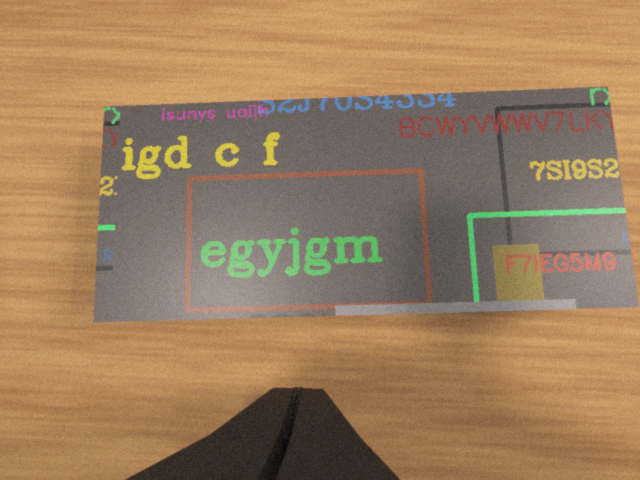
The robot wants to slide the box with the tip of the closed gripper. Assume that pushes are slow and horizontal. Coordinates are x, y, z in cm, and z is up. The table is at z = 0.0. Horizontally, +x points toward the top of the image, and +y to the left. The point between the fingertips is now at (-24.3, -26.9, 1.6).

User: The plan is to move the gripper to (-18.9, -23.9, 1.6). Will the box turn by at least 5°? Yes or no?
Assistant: Yes

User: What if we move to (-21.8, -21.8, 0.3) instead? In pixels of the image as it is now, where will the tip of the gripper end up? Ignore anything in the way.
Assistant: (168, 322)
